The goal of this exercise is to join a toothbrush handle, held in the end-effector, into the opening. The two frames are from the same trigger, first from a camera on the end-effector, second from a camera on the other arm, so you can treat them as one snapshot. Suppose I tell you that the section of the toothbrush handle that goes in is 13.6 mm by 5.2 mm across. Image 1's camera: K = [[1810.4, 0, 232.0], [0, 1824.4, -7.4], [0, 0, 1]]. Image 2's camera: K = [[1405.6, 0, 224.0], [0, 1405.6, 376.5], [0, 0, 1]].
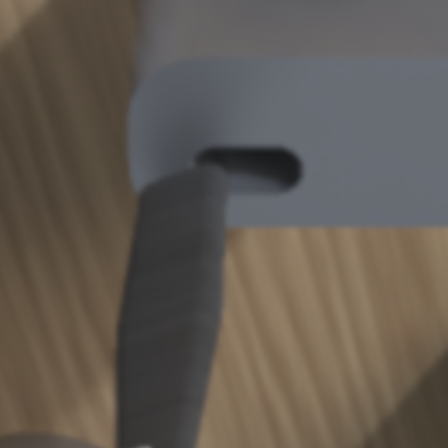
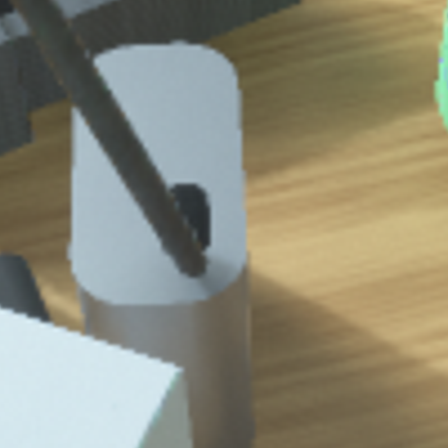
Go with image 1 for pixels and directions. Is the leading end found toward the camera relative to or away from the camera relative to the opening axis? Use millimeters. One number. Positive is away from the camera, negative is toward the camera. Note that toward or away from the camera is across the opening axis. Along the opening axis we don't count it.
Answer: 1.3
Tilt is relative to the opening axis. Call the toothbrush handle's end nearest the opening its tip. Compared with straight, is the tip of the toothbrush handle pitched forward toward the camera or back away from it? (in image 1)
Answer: The tip is pitched back away from the camera.
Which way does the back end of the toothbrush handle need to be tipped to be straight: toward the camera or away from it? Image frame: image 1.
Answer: The back end needs to be tipped away from the camera.
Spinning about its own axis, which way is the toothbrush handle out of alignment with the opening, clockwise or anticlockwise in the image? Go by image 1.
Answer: It's out anticlockwise.
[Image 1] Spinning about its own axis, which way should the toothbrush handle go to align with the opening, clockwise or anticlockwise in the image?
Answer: It should go clockwise.
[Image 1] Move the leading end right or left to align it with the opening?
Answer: right
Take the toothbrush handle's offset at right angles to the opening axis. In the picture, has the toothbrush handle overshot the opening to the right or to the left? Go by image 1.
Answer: It has overshot to the left.
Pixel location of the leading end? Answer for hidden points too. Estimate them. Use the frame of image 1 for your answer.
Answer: [183, 180]
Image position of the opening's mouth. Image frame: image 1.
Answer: [246, 170]
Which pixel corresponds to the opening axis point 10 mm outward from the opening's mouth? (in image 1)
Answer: [246, 210]
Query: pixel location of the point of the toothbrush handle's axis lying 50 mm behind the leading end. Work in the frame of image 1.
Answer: [170, 311]
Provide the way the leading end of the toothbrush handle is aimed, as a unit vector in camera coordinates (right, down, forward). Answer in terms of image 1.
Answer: [0.01, -0.22, 0.98]
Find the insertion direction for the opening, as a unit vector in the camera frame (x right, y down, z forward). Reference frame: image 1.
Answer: [0.00, -0.49, 0.87]
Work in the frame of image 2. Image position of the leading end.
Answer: [192, 259]
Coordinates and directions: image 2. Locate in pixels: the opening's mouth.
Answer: [184, 220]
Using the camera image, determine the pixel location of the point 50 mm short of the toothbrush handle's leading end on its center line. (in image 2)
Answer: [71, 62]
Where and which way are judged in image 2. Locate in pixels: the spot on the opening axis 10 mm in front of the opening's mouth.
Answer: [181, 183]
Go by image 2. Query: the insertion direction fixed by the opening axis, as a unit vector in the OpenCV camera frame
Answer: [0.04, 0.53, 0.84]
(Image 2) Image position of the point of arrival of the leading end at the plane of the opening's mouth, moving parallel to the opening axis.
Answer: [192, 263]
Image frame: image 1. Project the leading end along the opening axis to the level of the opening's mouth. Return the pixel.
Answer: [184, 176]
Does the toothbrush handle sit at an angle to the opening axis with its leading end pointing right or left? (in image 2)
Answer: right
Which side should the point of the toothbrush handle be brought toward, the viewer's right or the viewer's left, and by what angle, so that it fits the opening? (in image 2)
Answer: The viewer's left, 17°
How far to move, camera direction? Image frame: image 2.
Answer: 9.5 mm away from the camera.
